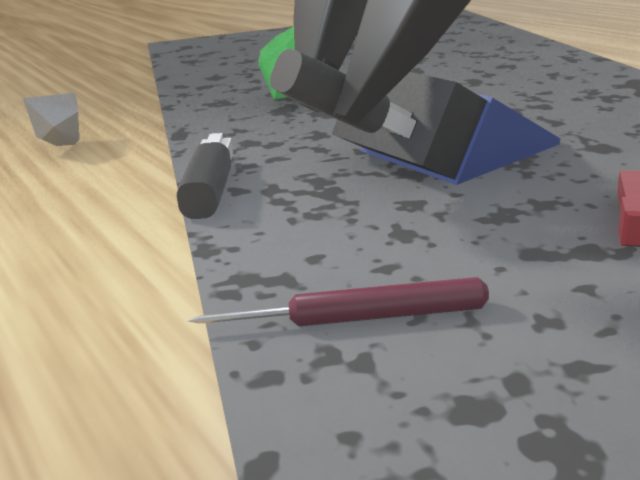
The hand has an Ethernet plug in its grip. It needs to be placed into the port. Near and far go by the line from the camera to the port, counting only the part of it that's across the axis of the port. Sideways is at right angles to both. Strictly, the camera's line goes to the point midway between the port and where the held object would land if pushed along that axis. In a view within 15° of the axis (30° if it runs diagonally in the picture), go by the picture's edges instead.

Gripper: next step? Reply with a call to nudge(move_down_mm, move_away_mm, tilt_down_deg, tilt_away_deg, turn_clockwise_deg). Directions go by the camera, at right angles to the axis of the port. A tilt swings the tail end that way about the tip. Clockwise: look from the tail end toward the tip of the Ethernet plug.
nudge(-0.1, 0.0, 0, 0, 0)

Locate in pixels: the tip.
[402, 126]

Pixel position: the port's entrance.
[402, 126]

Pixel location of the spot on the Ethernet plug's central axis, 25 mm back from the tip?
[354, 103]

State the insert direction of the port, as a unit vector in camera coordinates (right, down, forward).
[0.71, 0.21, 0.67]

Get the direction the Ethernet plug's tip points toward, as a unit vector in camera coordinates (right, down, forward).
[0.71, 0.21, 0.67]

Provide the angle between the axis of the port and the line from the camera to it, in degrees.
45

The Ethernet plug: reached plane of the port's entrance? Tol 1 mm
Yes

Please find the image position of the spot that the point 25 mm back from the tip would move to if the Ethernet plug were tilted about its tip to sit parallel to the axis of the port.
[354, 103]

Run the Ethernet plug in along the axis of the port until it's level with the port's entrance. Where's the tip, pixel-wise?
[402, 126]

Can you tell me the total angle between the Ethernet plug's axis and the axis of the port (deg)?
0
